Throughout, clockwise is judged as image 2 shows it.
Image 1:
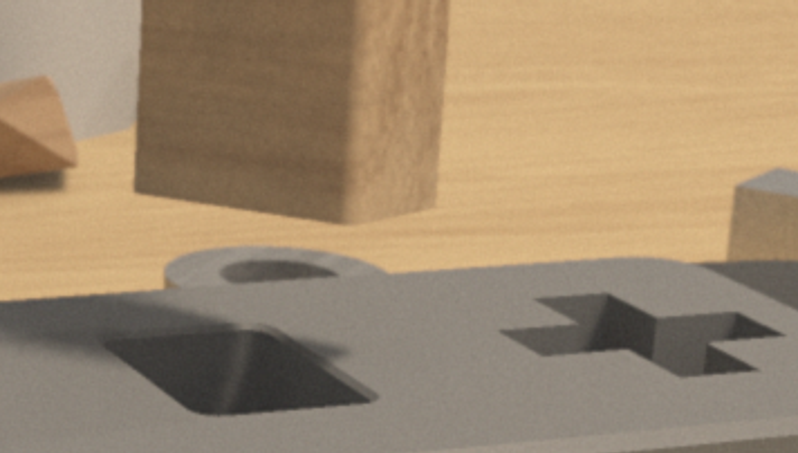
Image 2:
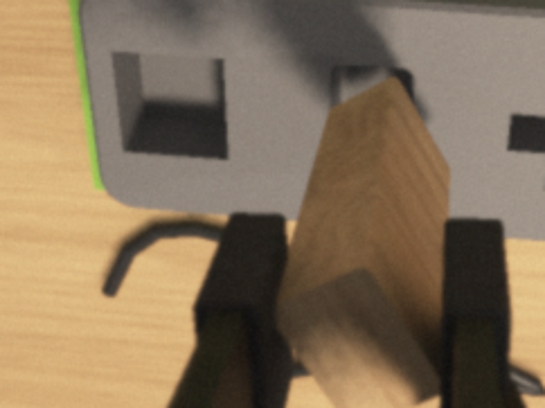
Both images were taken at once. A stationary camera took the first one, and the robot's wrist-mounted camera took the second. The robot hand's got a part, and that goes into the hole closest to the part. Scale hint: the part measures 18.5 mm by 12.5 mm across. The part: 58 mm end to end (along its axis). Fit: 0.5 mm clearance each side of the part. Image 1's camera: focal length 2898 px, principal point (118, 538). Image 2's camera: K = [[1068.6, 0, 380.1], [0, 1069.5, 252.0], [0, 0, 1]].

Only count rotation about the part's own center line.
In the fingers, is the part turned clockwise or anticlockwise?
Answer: Anticlockwise
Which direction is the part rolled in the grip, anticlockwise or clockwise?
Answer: Anticlockwise
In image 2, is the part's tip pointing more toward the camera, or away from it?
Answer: Away
